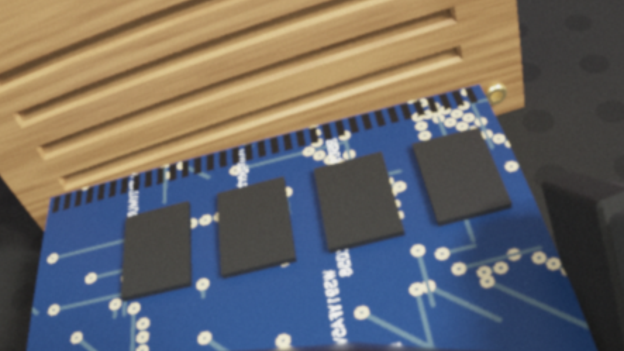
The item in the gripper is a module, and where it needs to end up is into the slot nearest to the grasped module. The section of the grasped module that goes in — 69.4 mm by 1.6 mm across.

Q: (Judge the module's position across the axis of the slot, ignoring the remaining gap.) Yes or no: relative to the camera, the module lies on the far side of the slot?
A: No
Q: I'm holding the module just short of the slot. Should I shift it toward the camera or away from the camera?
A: I should shift it away from the camera.
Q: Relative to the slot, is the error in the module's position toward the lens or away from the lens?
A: Toward the lens
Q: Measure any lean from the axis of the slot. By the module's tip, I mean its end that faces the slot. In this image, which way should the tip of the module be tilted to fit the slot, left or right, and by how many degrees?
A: Left, 3 degrees
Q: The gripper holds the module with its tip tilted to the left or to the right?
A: The tip is tilted to the right.
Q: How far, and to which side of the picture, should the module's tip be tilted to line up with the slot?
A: 3° to the left
